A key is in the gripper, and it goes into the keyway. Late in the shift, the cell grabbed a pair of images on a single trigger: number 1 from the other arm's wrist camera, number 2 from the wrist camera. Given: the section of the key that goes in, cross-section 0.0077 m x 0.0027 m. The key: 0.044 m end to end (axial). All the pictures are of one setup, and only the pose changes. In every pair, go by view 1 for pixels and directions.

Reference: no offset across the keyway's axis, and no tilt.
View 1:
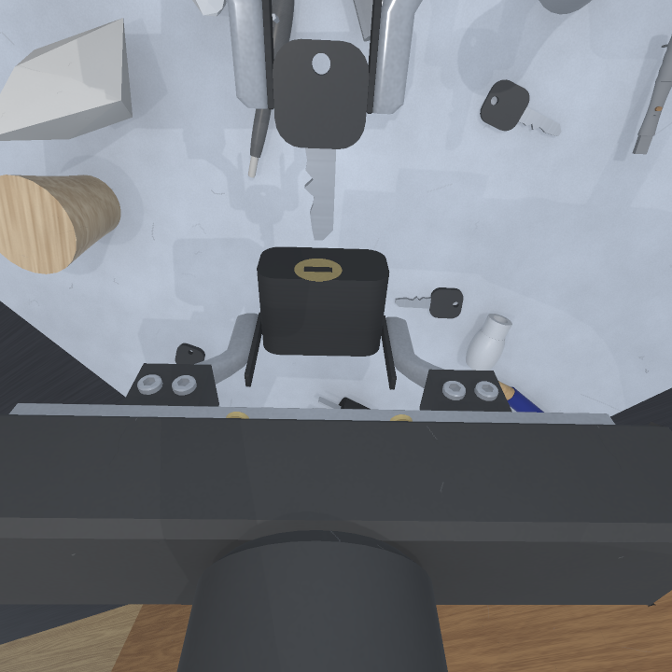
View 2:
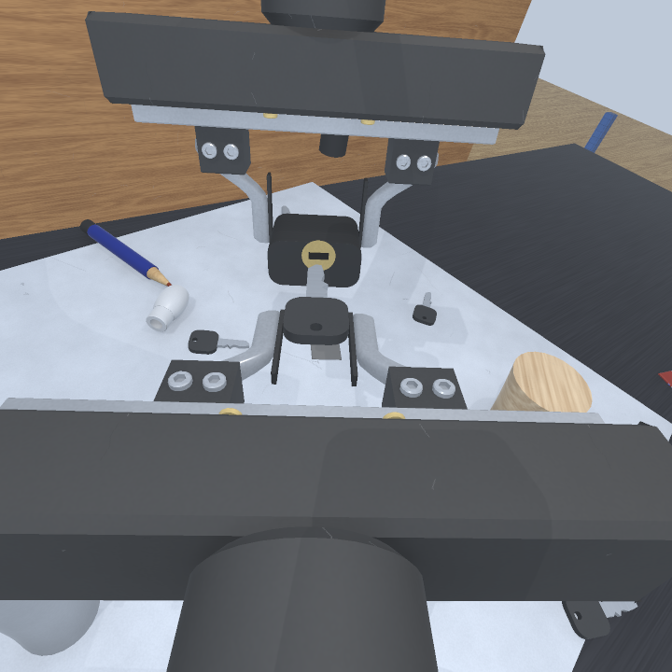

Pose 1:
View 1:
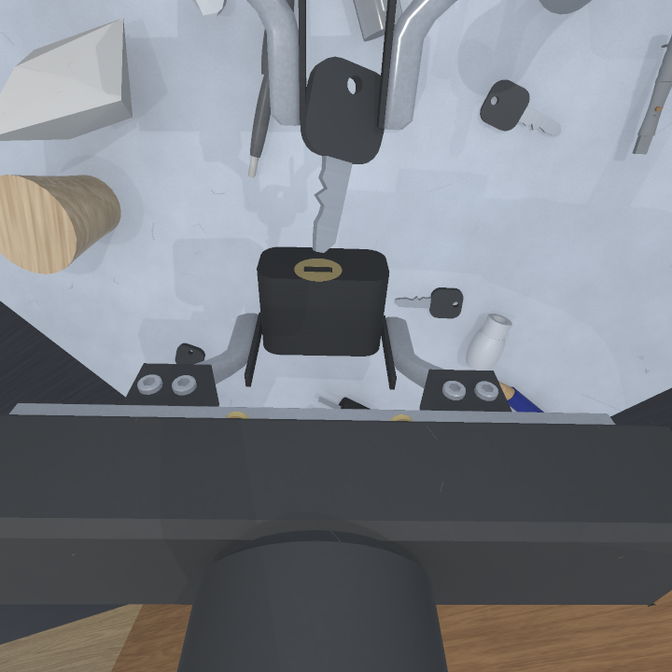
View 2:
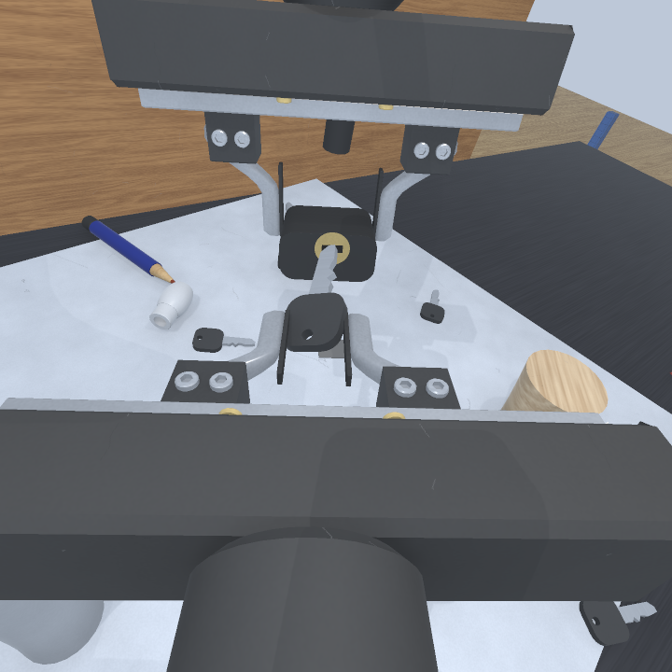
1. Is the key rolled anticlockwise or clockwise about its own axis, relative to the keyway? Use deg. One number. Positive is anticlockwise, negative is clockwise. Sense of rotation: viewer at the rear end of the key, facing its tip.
21

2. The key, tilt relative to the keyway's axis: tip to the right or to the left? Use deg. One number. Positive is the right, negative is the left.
-11

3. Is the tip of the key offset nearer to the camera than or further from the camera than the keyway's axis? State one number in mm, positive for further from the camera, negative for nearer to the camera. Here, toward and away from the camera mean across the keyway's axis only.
-4

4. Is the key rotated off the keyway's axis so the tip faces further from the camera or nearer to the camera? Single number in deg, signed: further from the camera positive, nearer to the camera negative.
-19

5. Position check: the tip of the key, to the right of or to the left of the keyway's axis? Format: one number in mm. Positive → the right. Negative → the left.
0
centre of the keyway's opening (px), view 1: (318, 269)
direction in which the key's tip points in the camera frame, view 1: [-0.21, 0.93, 0.30]

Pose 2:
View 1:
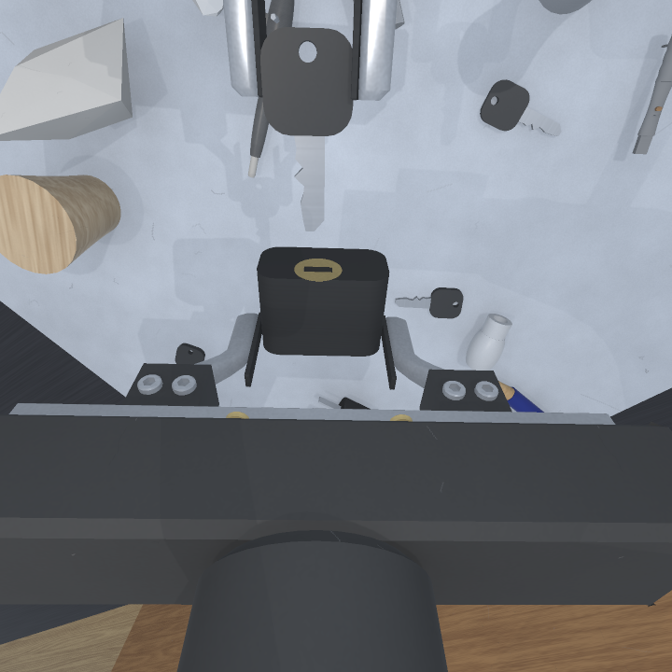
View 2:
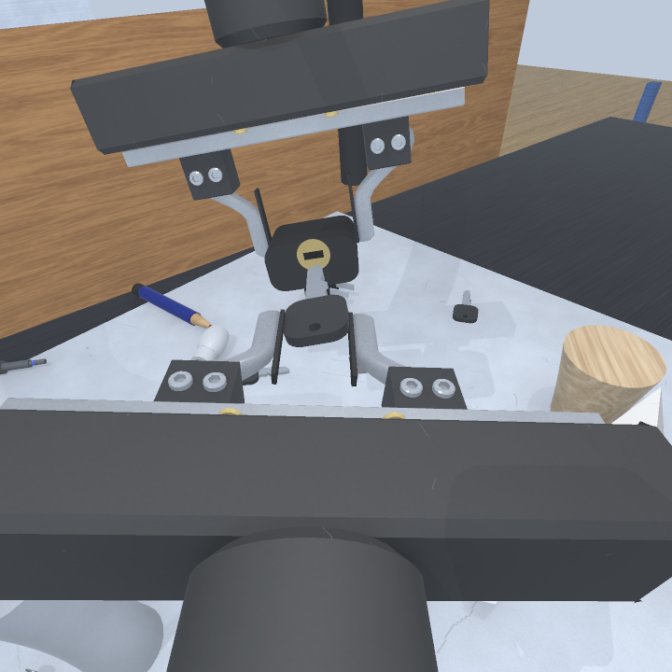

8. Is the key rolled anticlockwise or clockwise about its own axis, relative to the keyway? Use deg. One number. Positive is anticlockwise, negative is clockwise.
2

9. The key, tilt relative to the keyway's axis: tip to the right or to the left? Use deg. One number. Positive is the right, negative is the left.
1

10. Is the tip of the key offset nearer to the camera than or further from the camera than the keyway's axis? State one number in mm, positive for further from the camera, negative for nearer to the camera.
1

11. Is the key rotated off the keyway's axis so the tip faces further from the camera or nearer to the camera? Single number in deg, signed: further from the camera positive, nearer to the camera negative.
-5

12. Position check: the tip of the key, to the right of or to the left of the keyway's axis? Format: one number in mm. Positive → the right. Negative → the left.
-2
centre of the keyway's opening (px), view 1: (318, 269)
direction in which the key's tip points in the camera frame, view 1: [-0.02, 0.85, 0.53]

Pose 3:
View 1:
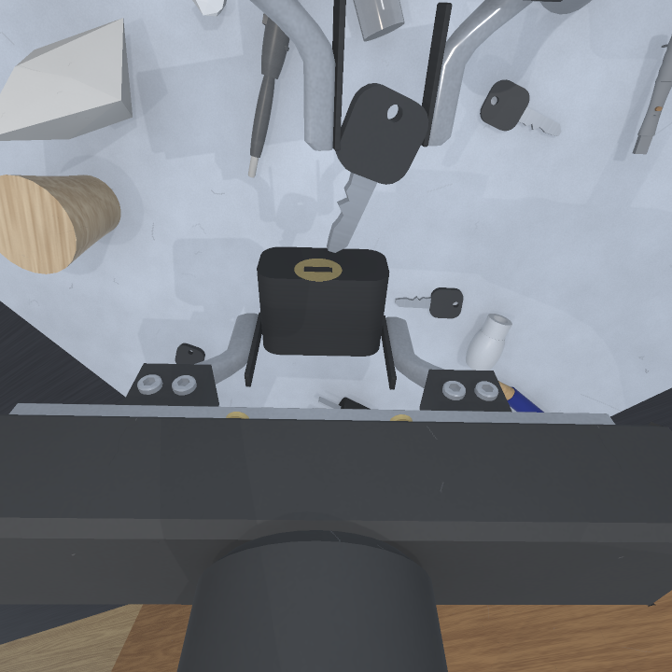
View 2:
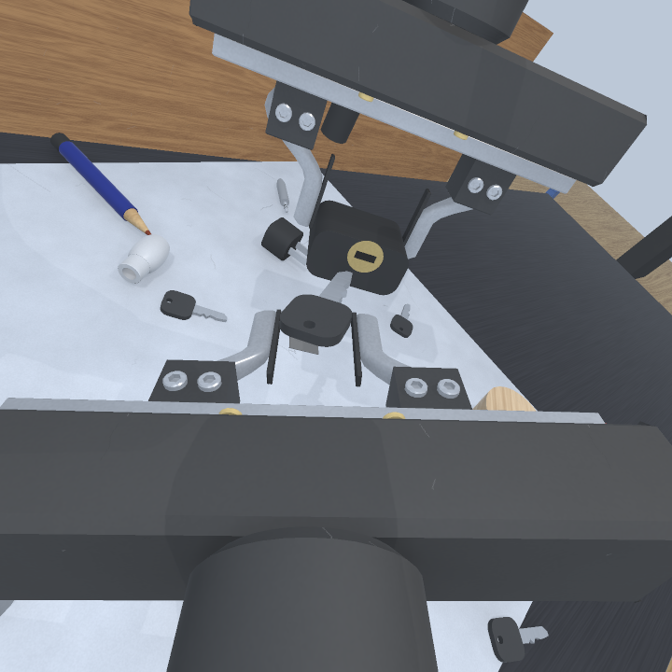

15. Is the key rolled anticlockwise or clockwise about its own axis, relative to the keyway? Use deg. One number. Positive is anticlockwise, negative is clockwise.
12

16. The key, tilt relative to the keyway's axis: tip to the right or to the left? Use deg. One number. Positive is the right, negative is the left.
-21

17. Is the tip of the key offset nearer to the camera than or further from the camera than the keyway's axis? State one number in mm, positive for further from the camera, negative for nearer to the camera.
8

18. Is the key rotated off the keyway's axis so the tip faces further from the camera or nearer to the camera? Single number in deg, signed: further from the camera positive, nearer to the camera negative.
-1

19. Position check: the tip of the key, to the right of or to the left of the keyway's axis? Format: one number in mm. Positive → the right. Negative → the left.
4
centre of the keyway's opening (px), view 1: (318, 269)
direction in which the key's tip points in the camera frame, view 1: [-0.39, 0.75, 0.54]

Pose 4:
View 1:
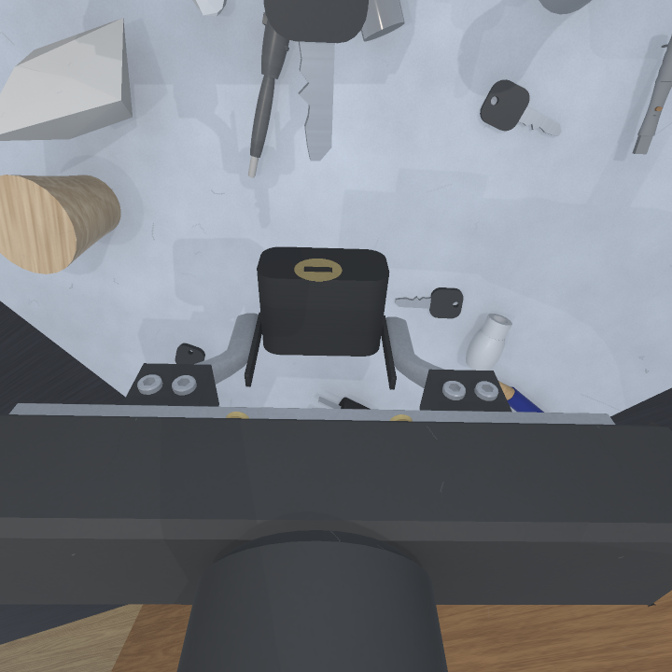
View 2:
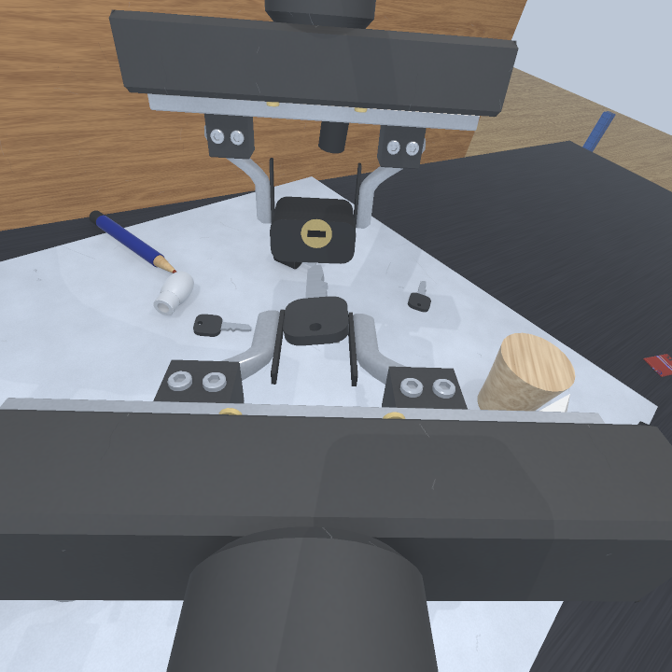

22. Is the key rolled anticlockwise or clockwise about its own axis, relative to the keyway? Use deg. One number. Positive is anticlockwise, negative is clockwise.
8

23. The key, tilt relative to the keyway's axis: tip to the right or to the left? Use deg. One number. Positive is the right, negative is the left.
0

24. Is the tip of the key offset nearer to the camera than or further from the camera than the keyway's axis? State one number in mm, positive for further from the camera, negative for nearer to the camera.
0

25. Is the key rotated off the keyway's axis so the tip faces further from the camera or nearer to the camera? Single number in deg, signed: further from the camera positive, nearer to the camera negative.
0

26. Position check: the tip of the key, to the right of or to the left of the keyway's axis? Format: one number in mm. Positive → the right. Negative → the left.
-1
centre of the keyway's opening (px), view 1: (318, 269)
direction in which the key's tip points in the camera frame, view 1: [-0.04, 0.80, 0.60]

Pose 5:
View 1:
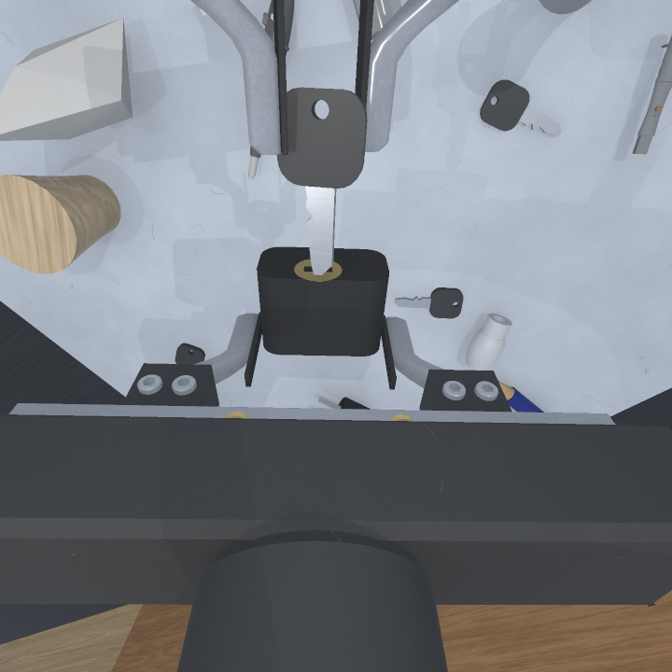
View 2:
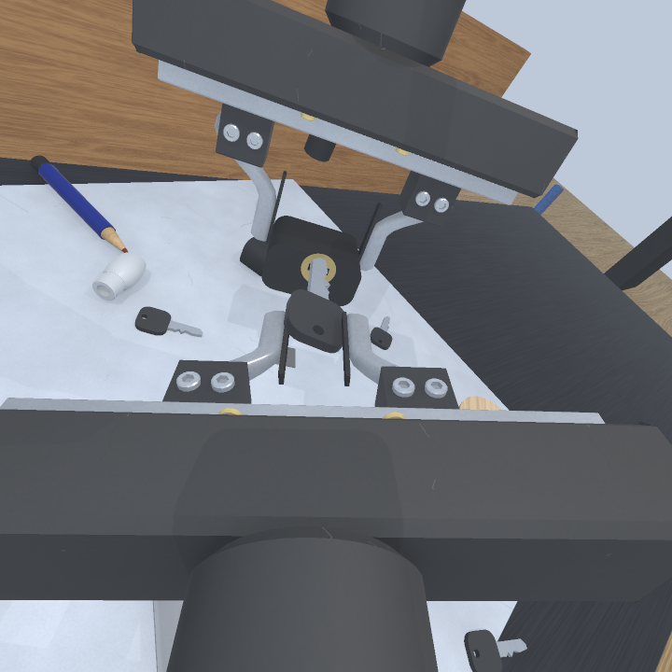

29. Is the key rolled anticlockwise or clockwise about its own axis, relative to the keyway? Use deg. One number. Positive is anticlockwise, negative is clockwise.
-11

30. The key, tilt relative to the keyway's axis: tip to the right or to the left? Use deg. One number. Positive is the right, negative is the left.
0

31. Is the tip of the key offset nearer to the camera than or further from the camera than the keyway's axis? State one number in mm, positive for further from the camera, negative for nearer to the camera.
-4

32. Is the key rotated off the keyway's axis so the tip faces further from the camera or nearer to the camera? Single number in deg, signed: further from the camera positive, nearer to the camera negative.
-6

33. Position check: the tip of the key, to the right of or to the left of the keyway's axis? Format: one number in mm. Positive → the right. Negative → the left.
0
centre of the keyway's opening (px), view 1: (318, 269)
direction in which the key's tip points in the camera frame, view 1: [-0.04, 0.85, 0.52]
